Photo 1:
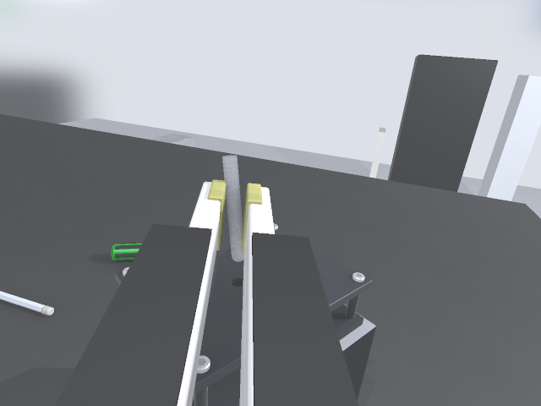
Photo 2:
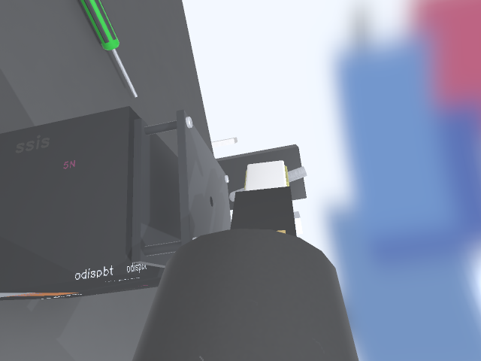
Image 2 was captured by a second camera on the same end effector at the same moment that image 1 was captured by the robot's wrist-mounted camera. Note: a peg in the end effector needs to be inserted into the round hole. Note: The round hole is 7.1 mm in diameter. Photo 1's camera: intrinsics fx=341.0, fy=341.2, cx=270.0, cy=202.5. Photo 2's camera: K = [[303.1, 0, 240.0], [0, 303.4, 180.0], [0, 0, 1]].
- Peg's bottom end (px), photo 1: (238, 261)
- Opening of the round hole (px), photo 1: (237, 282)
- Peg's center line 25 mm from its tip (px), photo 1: (234, 212)
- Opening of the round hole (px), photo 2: (211, 201)
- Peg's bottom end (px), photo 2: (229, 198)
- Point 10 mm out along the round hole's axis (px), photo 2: (226, 199)
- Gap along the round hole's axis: 12.3 mm
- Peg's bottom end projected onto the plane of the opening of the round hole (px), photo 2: (211, 201)
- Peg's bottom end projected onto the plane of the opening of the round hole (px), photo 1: (237, 282)

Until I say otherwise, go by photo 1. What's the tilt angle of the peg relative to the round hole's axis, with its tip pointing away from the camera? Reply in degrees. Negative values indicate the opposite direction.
-7.5

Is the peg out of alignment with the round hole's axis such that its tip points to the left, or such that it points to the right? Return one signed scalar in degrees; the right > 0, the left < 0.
7.6

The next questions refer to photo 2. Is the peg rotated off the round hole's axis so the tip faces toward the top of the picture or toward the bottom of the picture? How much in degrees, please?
Down, 10.5 degrees

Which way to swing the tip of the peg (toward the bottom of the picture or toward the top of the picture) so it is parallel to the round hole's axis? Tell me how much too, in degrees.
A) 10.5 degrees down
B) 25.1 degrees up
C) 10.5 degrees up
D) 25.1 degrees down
C

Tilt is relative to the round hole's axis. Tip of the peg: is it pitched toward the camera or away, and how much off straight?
Toward, 1.9°
